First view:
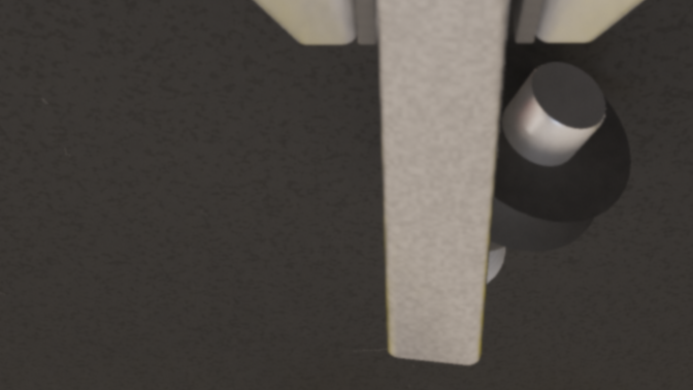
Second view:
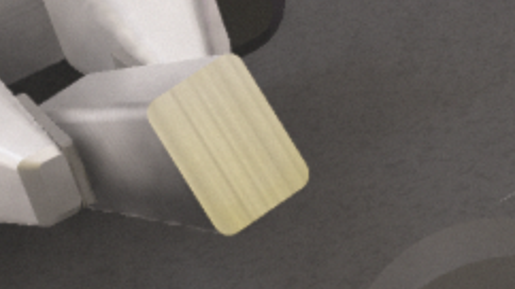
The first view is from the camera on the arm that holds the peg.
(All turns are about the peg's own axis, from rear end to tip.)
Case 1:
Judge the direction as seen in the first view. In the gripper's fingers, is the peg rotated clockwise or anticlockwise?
Clockwise

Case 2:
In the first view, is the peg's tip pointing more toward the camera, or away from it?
Away

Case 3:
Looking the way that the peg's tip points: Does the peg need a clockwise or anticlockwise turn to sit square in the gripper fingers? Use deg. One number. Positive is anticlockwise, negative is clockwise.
8

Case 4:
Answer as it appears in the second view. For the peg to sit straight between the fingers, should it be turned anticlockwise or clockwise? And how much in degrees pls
Clockwise, 8 degrees

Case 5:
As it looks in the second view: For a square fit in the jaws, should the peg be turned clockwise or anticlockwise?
Clockwise
